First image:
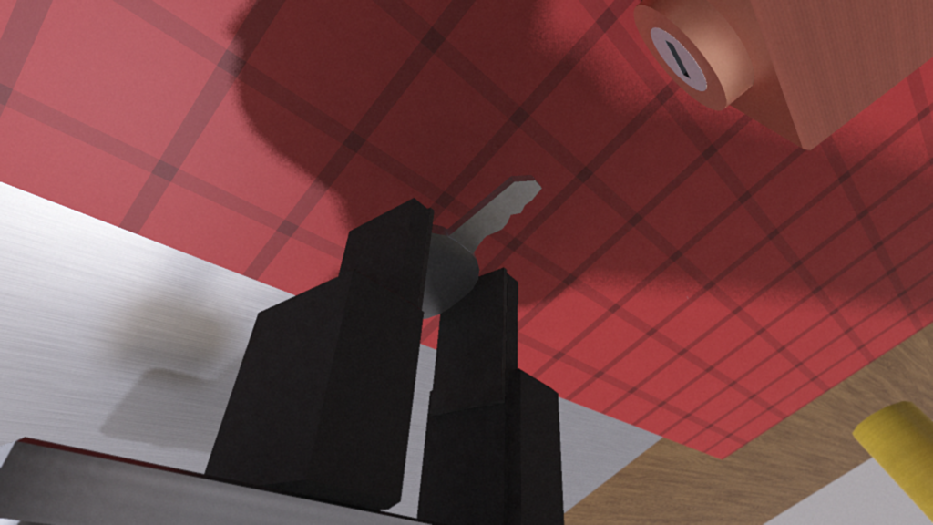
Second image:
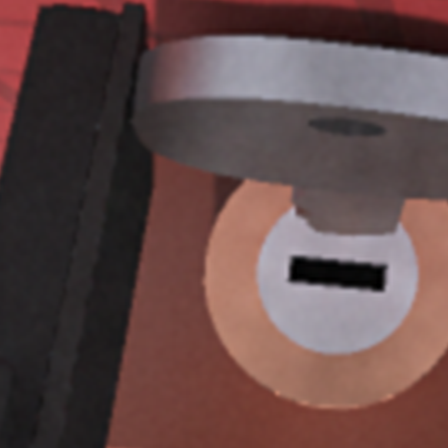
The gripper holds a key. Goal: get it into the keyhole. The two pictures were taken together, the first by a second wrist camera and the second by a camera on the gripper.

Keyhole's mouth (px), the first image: (678, 59)
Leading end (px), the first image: (536, 181)
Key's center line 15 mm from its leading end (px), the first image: (478, 228)
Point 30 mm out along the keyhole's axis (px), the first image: (548, 175)
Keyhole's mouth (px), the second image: (337, 273)
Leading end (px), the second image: (336, 220)
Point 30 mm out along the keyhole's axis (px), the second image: (331, 231)
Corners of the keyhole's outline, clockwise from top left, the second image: (290, 254), (387, 264), (384, 292), (287, 282)
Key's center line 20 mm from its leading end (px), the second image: (342, 165)
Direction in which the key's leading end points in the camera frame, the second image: [-0.09, 0.21, 0.97]
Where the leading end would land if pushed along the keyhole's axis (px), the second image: (342, 267)
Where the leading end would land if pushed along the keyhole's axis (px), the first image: (675, 57)
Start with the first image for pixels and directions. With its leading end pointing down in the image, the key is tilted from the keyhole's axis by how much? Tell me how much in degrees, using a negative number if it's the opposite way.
3
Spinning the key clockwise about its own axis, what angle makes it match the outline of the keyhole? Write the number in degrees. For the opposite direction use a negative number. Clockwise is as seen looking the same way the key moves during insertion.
0
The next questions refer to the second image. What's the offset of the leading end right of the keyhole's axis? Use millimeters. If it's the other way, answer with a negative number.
0
